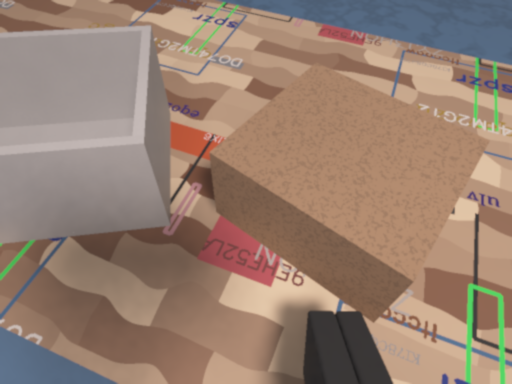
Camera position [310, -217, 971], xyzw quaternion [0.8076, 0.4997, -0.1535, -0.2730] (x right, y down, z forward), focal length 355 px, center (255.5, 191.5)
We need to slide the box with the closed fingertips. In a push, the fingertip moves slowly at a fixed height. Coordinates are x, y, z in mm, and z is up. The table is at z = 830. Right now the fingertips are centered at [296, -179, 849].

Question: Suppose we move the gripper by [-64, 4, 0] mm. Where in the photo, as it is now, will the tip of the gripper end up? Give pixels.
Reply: [253, 196]

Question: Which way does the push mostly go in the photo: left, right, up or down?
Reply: up

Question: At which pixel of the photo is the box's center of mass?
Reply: [341, 179]

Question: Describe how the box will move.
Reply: It slides, and turns clockwise by about 20° (seen from above).

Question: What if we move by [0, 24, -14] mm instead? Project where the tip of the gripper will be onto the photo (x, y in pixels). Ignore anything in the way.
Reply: [375, 322]

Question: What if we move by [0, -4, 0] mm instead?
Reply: [320, 349]

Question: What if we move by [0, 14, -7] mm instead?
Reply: [359, 329]

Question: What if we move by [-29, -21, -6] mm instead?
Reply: [235, 299]

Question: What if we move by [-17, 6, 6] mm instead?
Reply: [319, 283]
